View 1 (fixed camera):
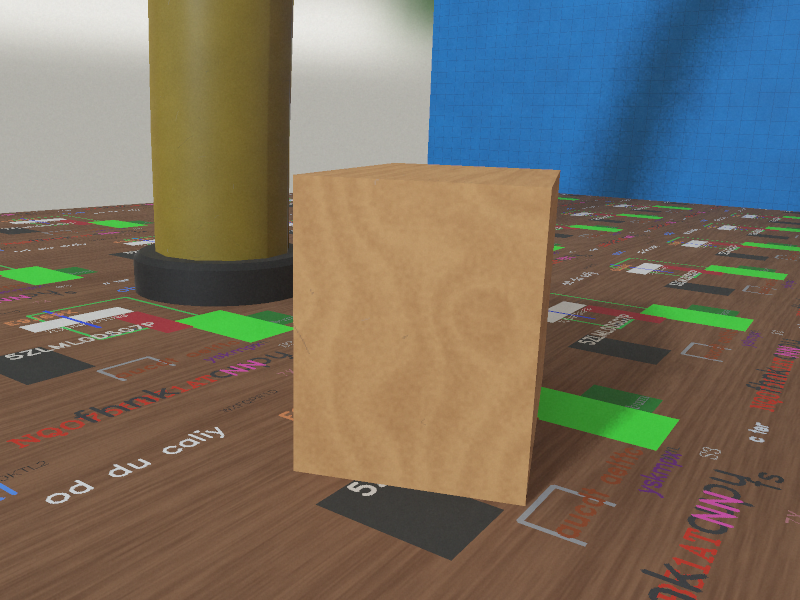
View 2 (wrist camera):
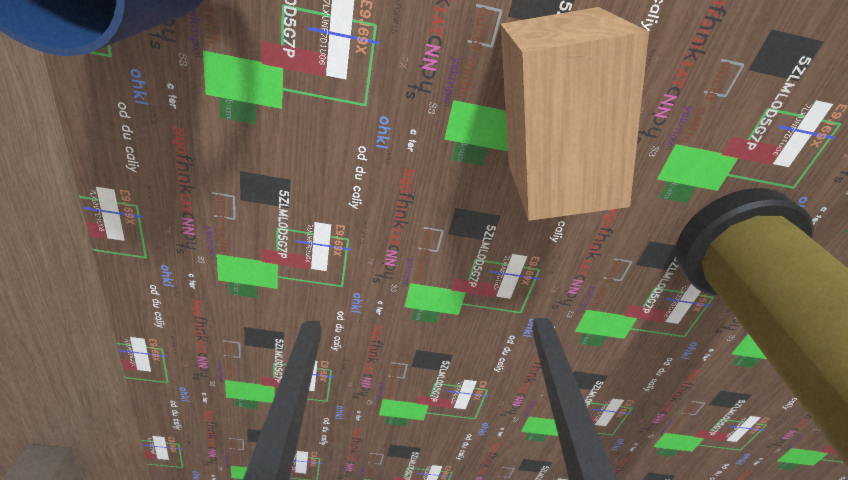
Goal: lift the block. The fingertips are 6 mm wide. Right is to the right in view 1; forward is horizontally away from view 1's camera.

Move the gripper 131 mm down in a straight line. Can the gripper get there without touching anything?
Yes.
